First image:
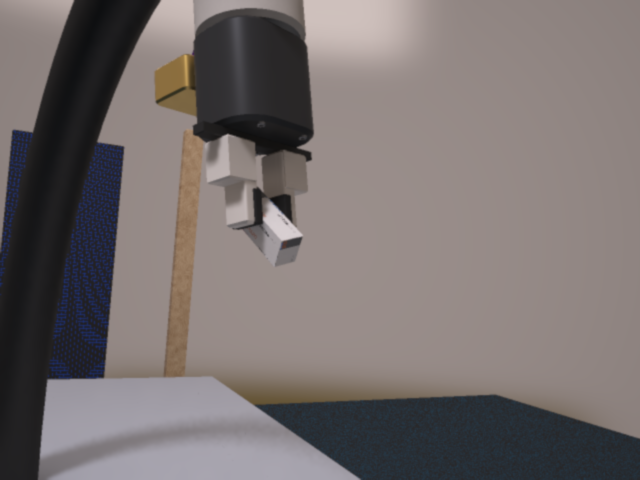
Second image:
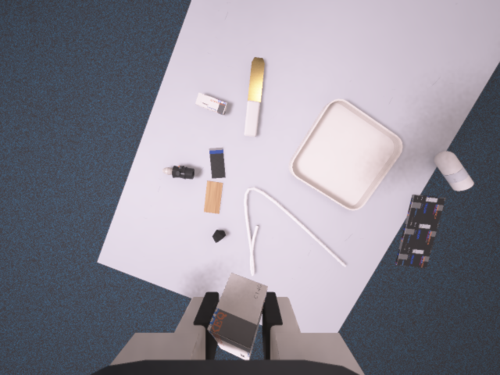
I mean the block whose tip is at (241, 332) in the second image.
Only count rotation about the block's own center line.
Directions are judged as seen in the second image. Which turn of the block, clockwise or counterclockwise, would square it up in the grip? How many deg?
20 degrees counterclockwise

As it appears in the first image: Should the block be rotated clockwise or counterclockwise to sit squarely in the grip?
clockwise
